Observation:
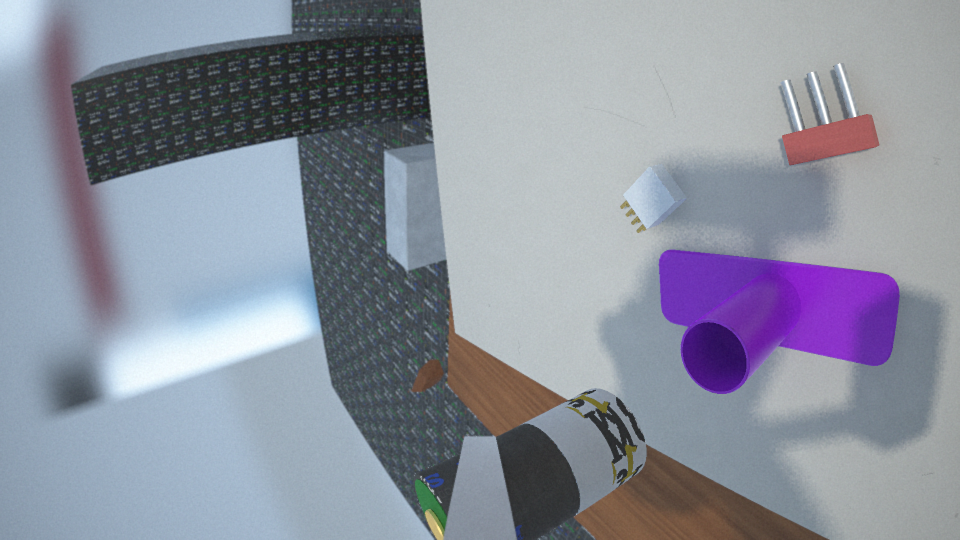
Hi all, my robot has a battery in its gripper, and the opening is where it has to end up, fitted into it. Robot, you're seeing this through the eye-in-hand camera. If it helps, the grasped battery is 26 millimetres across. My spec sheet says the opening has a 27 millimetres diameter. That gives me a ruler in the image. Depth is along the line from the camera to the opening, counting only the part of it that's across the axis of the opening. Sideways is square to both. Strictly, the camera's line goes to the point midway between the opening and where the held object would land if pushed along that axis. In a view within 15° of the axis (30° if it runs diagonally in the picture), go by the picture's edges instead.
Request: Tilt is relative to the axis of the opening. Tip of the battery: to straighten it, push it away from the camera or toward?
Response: Away
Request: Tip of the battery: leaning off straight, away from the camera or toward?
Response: Toward
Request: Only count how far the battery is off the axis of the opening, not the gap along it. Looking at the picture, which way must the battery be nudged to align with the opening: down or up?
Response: Down
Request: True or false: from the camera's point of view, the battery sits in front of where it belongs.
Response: True
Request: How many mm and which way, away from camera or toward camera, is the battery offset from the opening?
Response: 6.6 mm toward the camera.
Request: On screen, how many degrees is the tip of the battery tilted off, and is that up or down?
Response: 3°, down
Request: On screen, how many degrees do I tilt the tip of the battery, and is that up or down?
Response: 3°, up
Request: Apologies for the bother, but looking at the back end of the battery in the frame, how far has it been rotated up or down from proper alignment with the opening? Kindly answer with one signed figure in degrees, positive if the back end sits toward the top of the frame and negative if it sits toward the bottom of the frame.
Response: +3°
